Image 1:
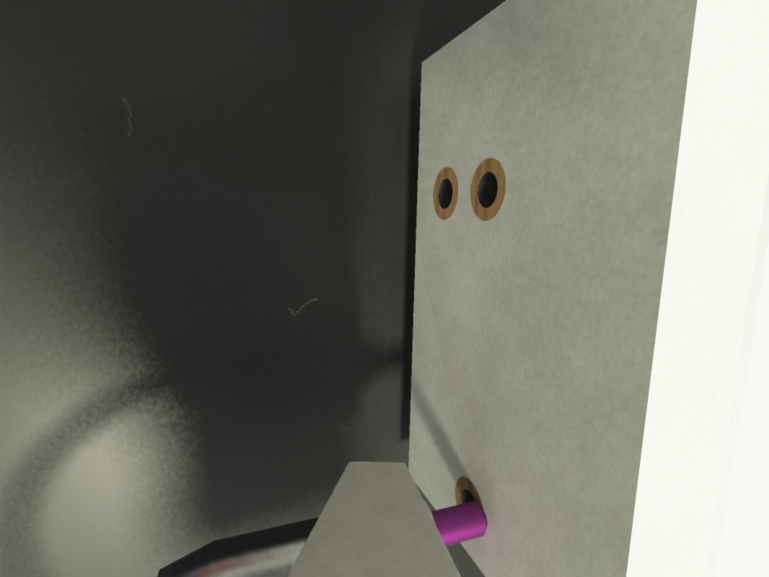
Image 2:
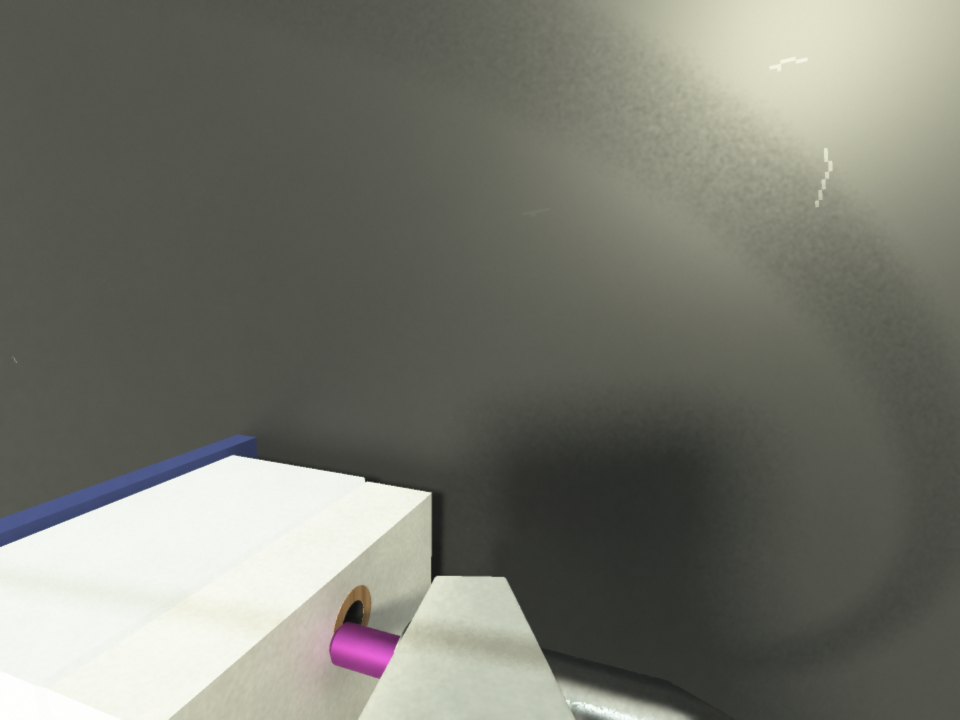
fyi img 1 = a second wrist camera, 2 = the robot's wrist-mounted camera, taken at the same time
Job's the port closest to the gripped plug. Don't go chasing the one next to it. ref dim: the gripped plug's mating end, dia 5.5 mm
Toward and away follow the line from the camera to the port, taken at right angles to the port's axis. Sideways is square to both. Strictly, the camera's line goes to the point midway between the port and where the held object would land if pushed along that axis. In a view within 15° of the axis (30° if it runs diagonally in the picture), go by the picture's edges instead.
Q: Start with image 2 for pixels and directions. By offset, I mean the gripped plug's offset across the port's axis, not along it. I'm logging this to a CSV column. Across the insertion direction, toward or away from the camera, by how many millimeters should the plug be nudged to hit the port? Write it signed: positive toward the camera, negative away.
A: -2.8

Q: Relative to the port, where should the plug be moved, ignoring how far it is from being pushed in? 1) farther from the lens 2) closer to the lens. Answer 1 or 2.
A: 1

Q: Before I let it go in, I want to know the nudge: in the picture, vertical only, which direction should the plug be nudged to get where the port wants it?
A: Up
